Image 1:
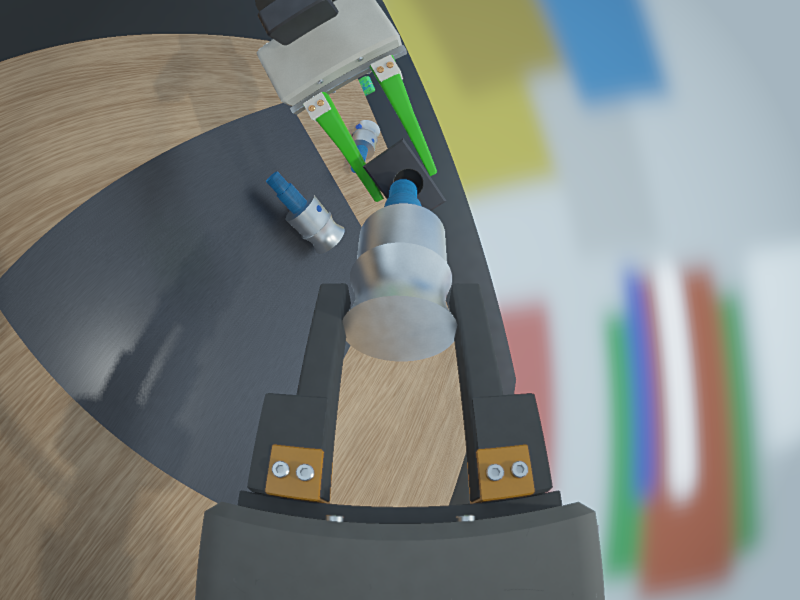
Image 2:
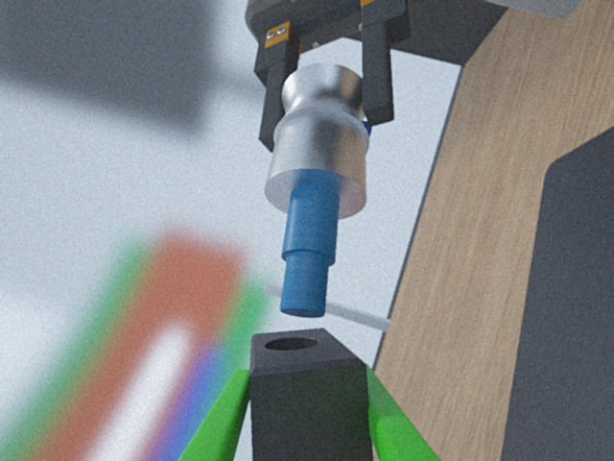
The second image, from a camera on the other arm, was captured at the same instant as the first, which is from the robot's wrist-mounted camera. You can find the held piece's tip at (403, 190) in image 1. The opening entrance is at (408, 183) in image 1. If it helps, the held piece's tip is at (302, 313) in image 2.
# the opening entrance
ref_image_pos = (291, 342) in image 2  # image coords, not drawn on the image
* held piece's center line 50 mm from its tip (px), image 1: (402, 234)
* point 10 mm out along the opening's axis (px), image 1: (408, 185)
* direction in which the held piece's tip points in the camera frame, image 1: [0.02, -0.77, 0.64]
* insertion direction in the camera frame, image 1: [0.02, -0.48, 0.88]
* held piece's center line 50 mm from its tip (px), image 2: (314, 206)
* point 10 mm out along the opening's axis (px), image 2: (290, 316)
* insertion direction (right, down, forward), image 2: [0.06, 0.99, -0.12]
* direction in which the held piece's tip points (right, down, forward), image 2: [-0.11, 0.89, -0.44]
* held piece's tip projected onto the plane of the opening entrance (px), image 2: (303, 341)
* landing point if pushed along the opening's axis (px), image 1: (403, 188)

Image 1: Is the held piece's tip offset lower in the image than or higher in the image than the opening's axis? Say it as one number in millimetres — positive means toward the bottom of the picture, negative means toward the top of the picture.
3.6

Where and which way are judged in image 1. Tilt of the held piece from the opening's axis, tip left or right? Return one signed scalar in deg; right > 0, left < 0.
0

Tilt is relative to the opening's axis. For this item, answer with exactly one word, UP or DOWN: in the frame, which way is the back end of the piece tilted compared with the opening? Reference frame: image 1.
DOWN

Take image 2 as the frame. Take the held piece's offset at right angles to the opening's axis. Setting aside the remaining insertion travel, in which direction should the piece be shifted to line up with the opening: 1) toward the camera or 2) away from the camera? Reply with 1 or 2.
1

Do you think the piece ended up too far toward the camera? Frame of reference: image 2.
No
